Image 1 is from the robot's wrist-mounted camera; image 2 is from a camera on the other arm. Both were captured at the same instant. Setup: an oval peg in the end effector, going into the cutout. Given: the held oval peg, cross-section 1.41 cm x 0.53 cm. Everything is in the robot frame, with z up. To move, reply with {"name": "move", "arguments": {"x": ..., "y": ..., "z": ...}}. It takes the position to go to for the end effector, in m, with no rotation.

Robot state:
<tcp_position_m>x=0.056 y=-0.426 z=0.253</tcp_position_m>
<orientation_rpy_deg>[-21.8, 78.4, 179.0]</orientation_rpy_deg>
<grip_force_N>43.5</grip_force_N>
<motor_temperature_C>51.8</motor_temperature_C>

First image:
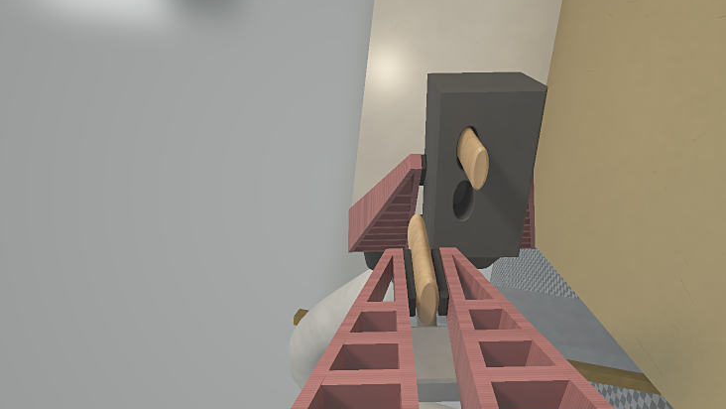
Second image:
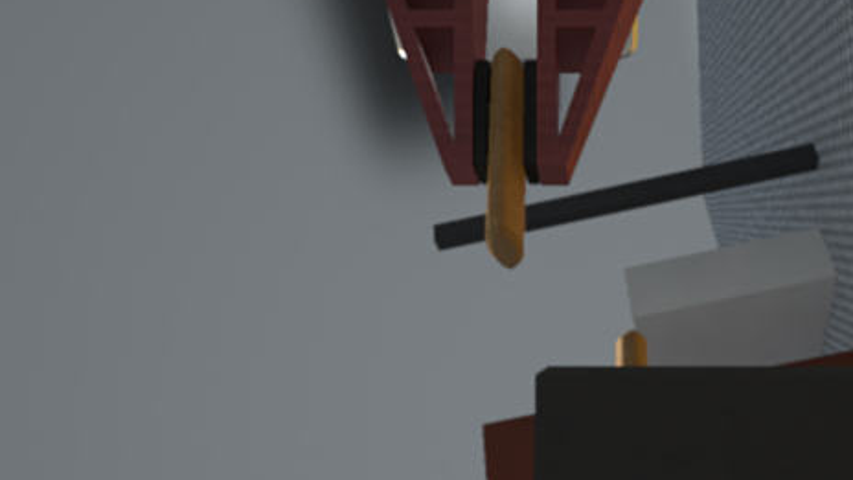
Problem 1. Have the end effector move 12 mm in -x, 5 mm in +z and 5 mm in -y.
{"name": "move", "arguments": {"x": 0.044, "y": -0.431, "z": 0.258}}
